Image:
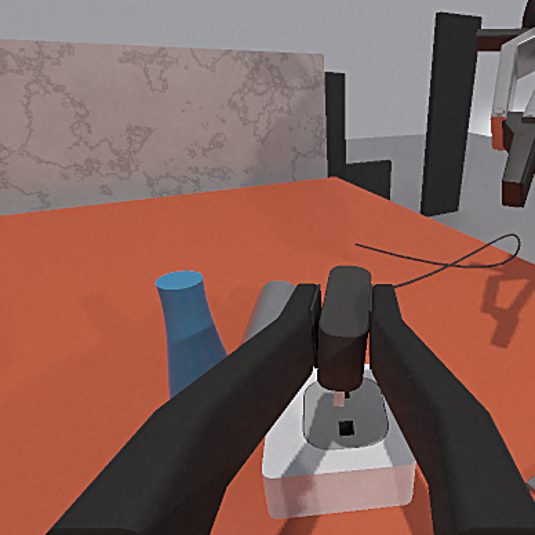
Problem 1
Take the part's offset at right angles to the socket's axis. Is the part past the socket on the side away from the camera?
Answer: No
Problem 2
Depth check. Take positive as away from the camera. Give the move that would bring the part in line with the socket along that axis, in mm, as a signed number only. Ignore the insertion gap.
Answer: +3.1
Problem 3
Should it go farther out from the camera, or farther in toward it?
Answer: Farther out from the camera, 3.1 mm.
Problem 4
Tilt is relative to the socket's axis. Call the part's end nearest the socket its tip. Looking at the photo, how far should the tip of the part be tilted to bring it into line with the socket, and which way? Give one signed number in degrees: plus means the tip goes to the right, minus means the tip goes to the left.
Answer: 4°
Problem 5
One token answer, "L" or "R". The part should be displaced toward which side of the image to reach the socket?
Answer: R
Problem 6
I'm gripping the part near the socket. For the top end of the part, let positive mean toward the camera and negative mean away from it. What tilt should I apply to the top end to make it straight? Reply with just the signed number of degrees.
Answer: -5
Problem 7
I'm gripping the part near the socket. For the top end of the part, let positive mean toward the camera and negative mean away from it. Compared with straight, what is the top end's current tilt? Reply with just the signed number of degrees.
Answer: 5
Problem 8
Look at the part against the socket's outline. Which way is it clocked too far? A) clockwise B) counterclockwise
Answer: A
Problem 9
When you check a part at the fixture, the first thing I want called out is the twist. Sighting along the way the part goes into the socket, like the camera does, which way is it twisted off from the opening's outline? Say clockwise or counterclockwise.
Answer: clockwise
